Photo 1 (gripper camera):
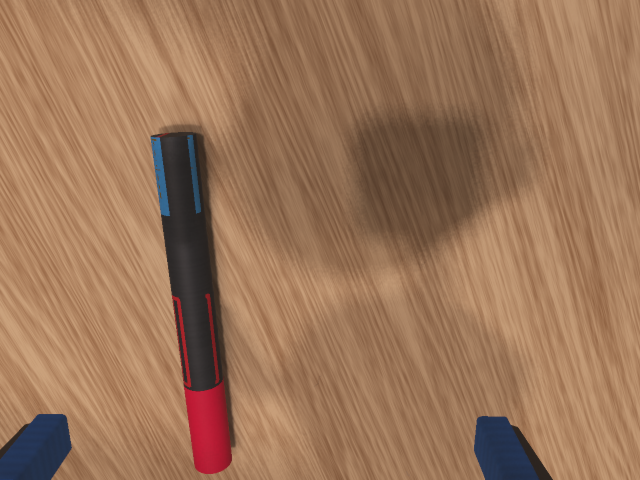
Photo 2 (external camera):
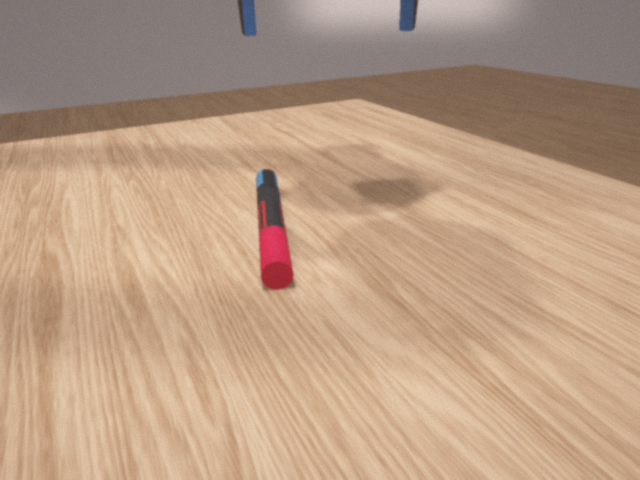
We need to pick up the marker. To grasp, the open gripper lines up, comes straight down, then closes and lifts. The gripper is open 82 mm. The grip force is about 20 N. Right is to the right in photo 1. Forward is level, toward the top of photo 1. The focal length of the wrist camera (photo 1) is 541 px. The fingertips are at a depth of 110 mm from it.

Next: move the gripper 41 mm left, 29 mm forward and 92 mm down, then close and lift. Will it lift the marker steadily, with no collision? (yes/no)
no

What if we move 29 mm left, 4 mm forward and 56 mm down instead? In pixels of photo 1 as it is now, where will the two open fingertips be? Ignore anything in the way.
(56, 302) and (330, 303)
